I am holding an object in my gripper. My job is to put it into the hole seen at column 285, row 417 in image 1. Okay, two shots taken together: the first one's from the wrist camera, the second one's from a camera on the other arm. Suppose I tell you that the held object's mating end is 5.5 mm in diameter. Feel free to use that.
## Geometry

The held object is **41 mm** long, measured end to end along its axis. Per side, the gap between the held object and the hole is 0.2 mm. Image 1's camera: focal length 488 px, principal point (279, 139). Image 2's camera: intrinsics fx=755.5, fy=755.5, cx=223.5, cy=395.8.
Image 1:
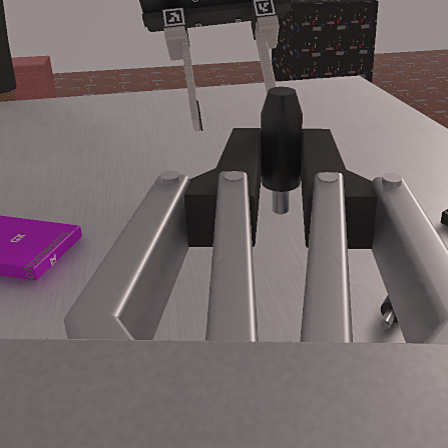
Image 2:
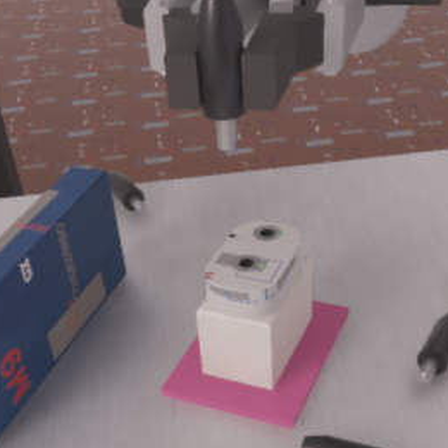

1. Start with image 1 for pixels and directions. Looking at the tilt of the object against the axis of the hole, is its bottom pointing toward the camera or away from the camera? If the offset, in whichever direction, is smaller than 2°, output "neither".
neither

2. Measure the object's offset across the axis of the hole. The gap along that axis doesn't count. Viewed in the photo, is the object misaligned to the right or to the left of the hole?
Left

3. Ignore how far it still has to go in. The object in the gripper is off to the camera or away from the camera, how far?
Away from the camera, 27.8 mm.

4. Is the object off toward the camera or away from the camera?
away from the camera
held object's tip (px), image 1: (280, 211)
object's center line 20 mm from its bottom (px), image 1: (281, 156)
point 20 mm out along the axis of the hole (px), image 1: (286, 370)
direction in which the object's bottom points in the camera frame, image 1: [-0.01, 0.91, 0.41]
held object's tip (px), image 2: (227, 148)
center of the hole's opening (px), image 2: (246, 263)
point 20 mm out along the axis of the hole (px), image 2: (243, 215)
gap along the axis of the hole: 58.8 mm
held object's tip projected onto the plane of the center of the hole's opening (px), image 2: (238, 309)
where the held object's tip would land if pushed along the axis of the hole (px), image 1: (279, 348)

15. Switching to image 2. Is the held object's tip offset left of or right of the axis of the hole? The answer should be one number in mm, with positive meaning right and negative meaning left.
-3.8
